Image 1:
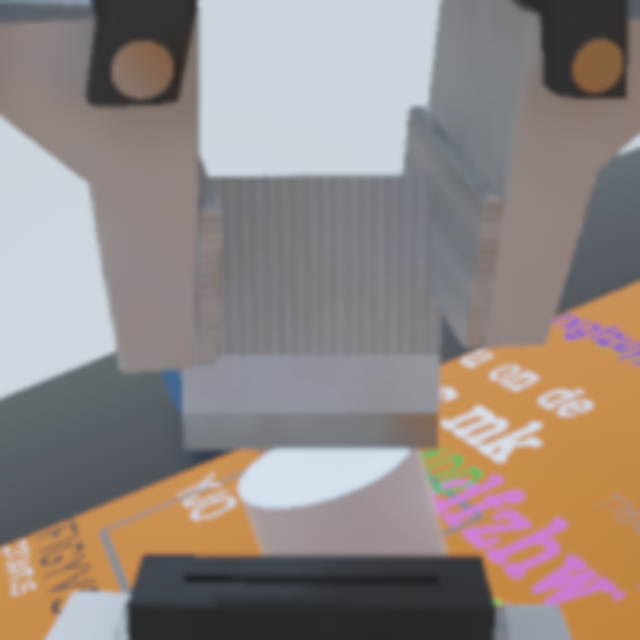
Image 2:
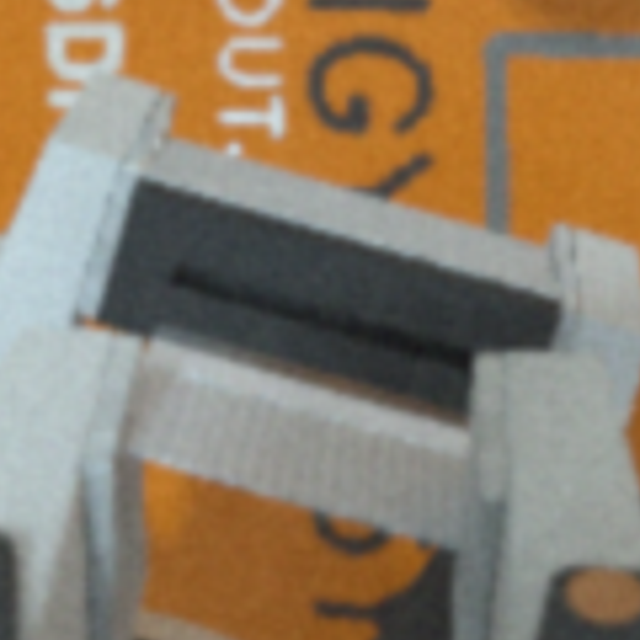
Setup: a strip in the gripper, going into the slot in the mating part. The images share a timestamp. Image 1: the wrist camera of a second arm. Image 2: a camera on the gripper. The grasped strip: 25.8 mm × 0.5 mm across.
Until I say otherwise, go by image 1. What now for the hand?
It's lined up and straight, so guide it straight in.
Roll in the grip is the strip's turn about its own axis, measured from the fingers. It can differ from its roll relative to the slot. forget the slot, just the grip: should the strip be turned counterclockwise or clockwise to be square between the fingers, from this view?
counterclockwise
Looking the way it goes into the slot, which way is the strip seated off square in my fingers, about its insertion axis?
Clockwise
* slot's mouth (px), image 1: (311,578)
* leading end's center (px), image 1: (310,449)
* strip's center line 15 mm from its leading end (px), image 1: (310,304)
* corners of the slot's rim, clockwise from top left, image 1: (184,573), (438,575), (440,582), (183,581)
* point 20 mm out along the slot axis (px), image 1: (312,398)
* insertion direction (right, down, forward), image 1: [0.03, 0.95, 0.32]
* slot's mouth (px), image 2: (327,321)
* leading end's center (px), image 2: (317,374)
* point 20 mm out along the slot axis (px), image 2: (315,395)
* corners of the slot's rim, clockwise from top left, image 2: (176,265), (483,356), (477,376), (170,285)
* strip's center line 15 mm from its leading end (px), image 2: (307,437)
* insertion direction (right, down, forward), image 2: [0.18, -0.13, 0.98]
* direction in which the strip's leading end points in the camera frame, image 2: [0.18, -0.13, 0.98]
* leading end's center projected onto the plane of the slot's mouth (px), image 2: (325,322)
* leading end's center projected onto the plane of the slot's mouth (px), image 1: (310,579)
